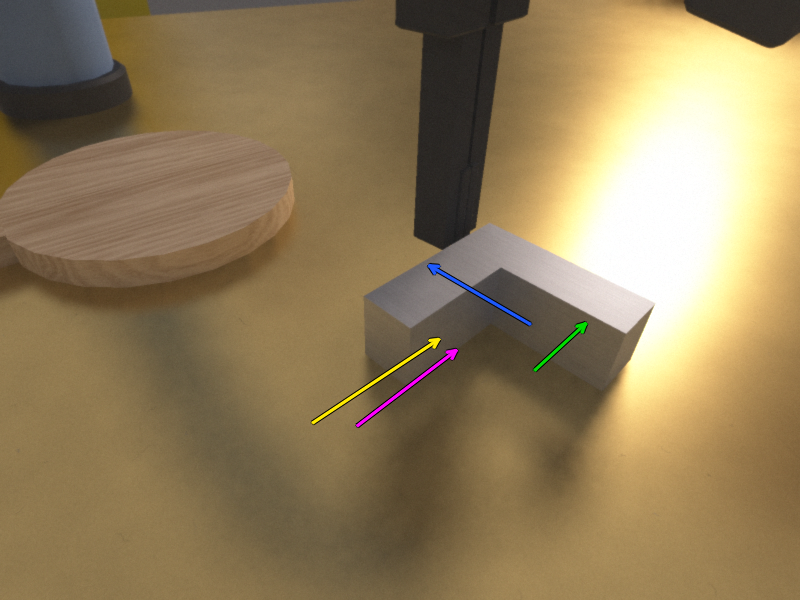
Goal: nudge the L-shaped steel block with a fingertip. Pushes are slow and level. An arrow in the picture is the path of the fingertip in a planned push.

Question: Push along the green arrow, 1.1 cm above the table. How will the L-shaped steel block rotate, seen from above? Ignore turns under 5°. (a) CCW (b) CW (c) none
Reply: a
